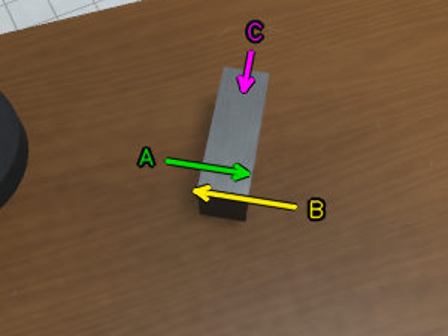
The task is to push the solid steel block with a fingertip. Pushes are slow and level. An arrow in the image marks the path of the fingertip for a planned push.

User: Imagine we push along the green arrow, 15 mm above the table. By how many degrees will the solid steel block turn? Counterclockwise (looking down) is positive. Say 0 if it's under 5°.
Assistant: 35
